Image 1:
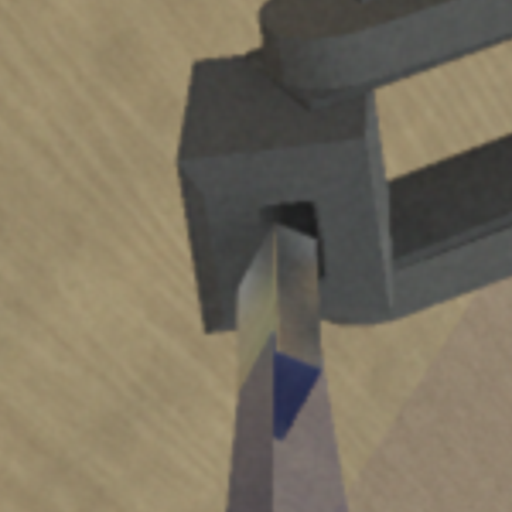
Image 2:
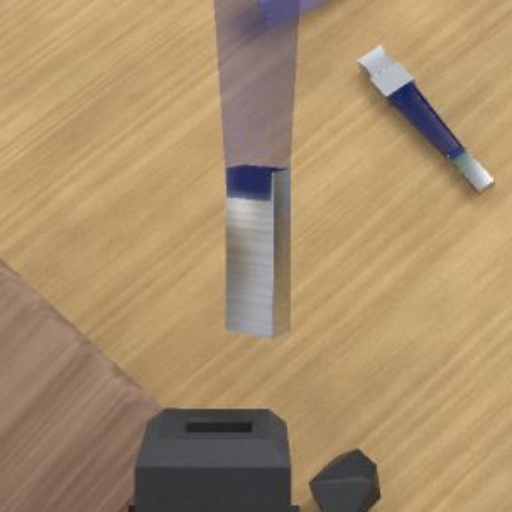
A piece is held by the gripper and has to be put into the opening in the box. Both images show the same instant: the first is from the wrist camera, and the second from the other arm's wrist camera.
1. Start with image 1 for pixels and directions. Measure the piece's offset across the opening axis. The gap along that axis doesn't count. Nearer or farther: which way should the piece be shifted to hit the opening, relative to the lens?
Farther
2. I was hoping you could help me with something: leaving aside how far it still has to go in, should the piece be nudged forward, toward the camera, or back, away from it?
back
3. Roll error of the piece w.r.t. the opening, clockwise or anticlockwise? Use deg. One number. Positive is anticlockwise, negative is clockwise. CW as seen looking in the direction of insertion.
-34
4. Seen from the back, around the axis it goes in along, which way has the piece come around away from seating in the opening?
Clockwise
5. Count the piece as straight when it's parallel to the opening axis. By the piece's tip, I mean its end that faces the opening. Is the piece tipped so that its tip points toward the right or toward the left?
Its tip points toward the left.
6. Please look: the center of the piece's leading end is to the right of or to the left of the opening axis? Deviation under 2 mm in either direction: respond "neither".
neither
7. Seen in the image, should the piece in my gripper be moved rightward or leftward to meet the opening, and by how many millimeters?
Rightward, 1.1 mm
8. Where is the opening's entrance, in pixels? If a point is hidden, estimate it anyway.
[292, 245]
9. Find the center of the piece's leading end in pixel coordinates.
[276, 263]
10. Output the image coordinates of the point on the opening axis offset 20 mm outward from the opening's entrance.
[282, 392]
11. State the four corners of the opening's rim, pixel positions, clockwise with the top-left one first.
[258, 208], [313, 202], [325, 280], [270, 287]
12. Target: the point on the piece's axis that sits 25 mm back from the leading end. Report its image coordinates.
[281, 466]
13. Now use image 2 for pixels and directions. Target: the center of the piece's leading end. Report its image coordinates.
[258, 331]
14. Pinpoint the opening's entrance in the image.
[219, 425]
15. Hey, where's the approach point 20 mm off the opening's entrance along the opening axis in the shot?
[219, 232]
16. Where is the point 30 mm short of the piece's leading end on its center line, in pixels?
[257, 48]
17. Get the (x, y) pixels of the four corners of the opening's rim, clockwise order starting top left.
[186, 419], [252, 419], [252, 431], [184, 431]
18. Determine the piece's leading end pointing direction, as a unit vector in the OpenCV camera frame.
[0.00, 1.00, -0.04]
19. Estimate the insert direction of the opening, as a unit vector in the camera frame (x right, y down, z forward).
[0.00, 1.00, -0.09]
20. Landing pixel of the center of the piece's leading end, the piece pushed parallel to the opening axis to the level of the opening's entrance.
[258, 424]
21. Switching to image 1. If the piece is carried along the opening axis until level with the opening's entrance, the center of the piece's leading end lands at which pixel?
[281, 198]
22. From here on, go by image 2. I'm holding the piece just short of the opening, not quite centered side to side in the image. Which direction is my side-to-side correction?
Leftward.
